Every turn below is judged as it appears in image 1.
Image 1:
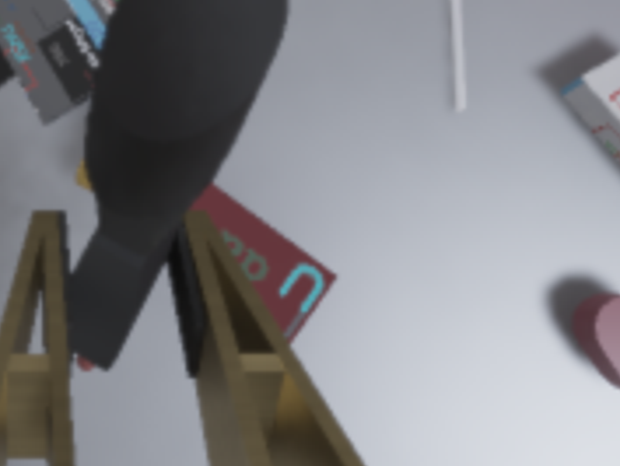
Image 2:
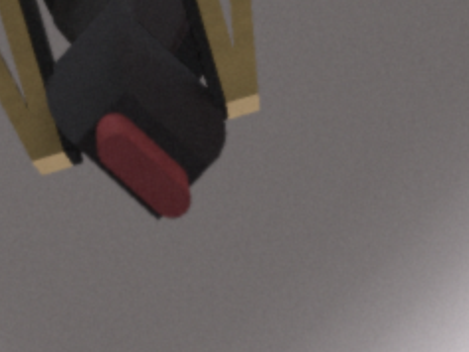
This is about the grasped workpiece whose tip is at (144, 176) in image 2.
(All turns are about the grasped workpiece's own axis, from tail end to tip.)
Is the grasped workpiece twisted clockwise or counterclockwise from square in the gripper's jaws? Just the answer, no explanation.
Clockwise
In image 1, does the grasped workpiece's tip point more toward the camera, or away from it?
Away
